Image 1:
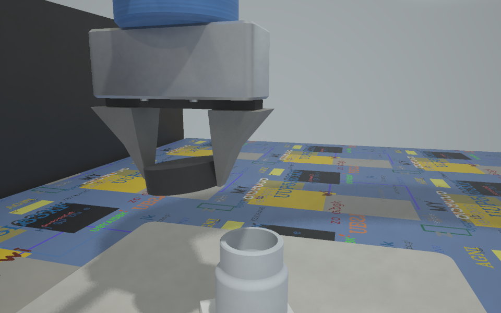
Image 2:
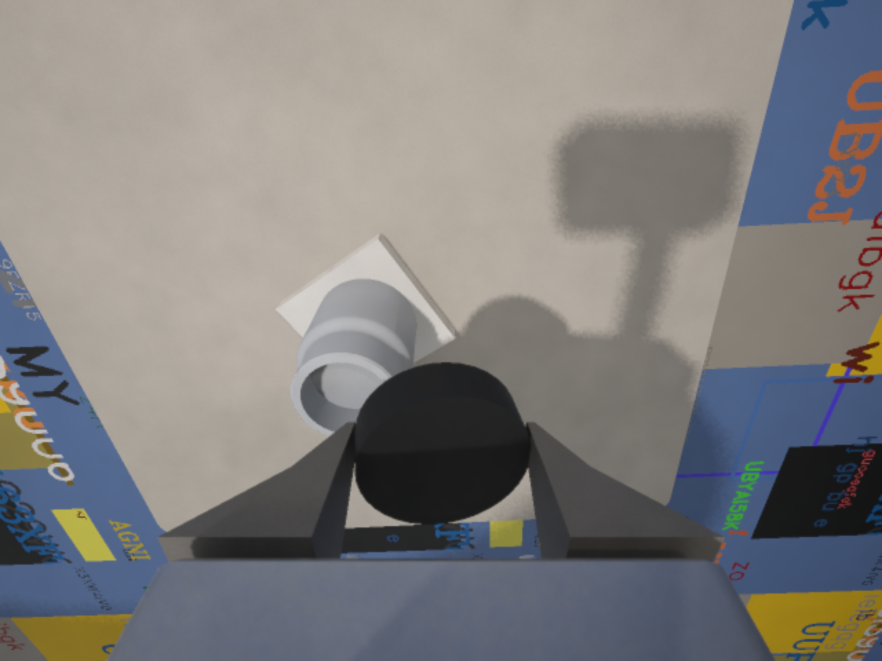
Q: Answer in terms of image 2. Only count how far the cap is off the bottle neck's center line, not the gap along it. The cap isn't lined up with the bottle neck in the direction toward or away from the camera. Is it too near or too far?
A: Too near

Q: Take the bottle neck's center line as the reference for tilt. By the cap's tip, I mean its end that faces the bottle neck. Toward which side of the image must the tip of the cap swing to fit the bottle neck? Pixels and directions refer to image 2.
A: Right

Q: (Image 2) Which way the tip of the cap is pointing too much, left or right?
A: It points too much to the left.

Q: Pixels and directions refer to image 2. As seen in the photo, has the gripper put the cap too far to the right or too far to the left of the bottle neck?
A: It has put it too far to the right.

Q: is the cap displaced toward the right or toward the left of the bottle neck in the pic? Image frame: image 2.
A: toward the right
